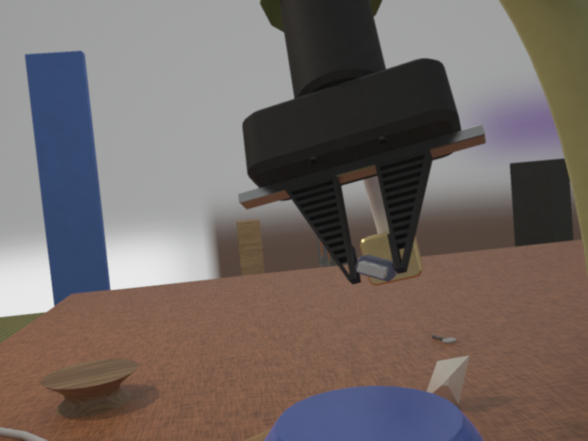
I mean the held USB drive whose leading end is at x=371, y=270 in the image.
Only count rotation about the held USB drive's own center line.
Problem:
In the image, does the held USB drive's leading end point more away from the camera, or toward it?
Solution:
Toward

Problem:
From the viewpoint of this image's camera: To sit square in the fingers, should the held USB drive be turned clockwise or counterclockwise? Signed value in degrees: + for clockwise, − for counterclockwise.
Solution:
-29

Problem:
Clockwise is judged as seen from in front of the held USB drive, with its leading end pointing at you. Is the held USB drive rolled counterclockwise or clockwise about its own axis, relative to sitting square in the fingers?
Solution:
Clockwise

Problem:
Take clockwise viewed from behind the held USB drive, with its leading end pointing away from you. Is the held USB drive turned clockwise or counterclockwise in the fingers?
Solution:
Counterclockwise

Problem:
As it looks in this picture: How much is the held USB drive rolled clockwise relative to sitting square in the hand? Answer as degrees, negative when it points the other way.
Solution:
29
